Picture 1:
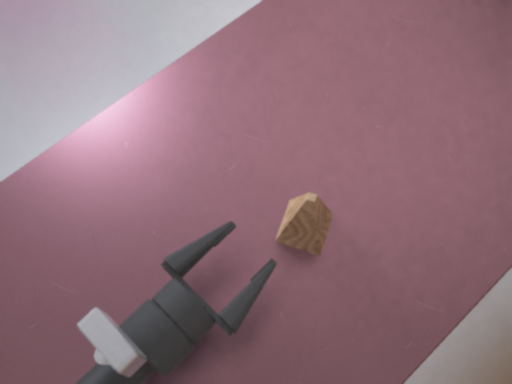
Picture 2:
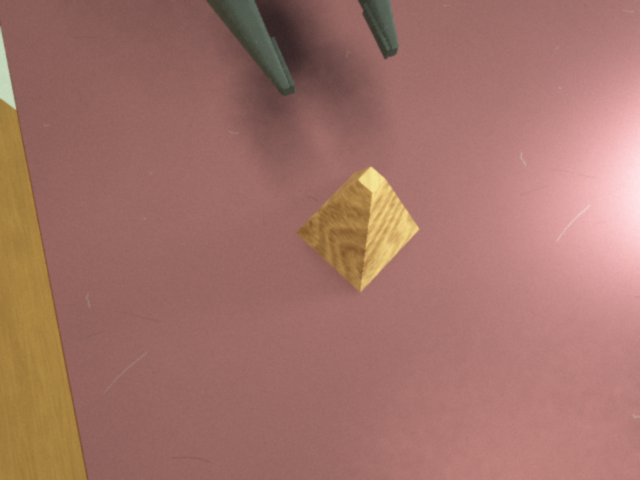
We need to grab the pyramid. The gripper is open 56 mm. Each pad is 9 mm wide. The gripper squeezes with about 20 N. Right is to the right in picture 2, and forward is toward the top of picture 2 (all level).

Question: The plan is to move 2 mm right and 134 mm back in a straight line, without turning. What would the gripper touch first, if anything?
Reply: The pyramid
